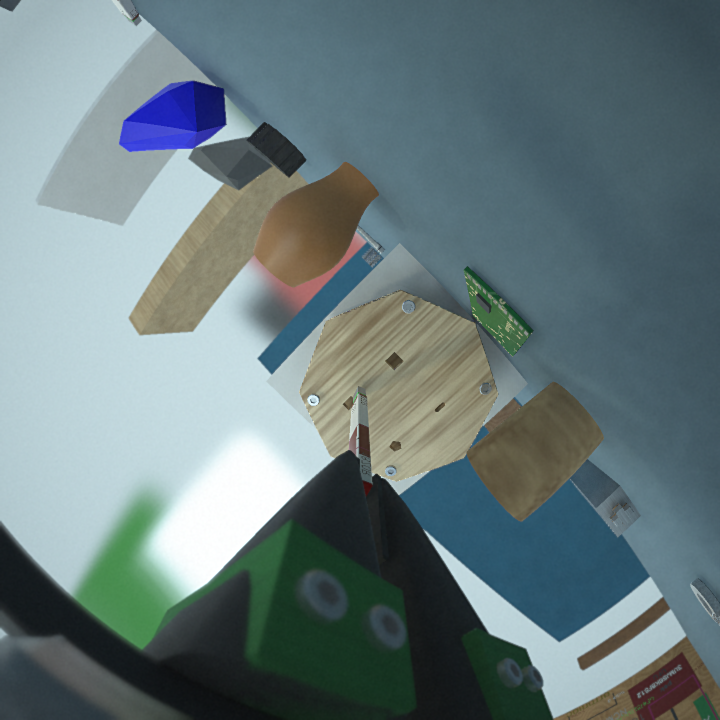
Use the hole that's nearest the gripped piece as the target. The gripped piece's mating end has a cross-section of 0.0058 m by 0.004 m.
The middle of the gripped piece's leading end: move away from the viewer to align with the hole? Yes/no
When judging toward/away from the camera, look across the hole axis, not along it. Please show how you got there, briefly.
Leading end at (359, 392), hole at (350, 403)
Gap along the axis ≈ 1.4 mm
Pushed straight in, it lands at (359, 391)
Its miss has a component of 13.9 px toward the viewer
Scale that way ≈ 1.89 px/mm
Offset = 13.9 / 1.89 = 7.4 mm
So: yes
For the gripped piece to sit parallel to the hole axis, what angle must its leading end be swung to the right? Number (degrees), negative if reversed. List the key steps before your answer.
Leading end at (359, 392)
50 mm back along its center line: (359, 436)
If it were straight, that would be at (347, 435)
The difference has a component of 11.3 px to the right
At about 2.84 px/mm, that's 11.3 / 2.84 = 4.0 mm
Its tail end leans asin(4.0 / 50) = 5° that way, so its leading end points to the left
So: 5
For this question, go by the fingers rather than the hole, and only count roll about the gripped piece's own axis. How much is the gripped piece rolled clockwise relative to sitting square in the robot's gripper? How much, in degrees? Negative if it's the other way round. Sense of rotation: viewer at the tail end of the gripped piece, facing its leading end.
-20
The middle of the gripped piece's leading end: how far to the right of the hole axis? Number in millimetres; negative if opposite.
2.9
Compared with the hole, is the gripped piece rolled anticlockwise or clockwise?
anticlockwise
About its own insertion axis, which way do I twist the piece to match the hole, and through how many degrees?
Clockwise, through 20 degrees.
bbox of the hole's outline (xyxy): [342, 395, 357, 410]
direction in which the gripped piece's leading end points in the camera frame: [0.00, -0.21, 0.98]
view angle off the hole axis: 21 deg
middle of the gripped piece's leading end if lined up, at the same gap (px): (349, 404)
